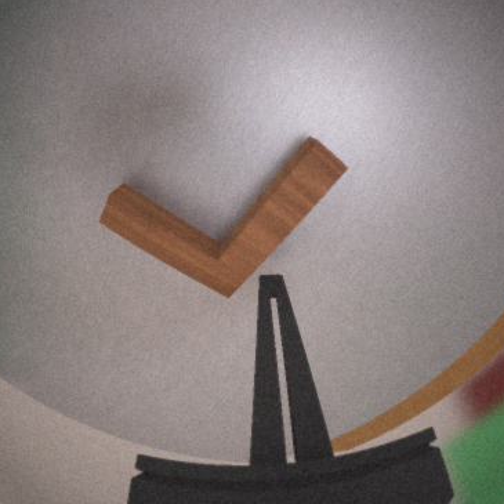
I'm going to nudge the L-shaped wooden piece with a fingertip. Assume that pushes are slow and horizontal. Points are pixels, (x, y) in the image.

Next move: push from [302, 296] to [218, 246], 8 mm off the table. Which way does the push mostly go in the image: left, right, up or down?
left

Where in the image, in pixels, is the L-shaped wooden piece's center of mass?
[221, 227]

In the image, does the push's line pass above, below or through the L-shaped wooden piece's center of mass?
Below it

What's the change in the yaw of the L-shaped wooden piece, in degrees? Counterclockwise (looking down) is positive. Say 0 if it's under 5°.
-21
